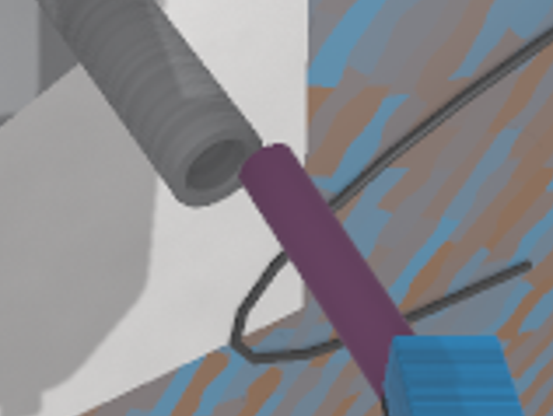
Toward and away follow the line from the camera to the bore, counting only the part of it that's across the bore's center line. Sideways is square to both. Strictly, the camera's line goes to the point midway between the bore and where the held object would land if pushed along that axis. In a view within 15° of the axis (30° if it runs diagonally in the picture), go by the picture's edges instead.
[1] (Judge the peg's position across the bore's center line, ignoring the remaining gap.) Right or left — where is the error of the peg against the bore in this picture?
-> Right
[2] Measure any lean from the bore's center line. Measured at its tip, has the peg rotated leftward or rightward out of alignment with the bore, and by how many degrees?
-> Rightward, 3.5°
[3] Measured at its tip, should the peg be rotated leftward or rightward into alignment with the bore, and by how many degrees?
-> Leftward, 3.5°
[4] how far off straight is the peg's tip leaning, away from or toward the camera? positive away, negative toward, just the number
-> -2.7°
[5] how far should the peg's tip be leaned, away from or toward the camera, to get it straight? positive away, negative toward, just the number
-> +2.7°
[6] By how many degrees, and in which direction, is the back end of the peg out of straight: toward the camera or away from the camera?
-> 2.7°, away from the camera
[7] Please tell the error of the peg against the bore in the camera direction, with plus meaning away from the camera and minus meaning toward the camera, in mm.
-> +3.5 mm
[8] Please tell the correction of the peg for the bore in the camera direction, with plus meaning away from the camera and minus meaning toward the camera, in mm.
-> -3.5 mm
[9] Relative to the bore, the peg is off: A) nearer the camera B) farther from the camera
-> B
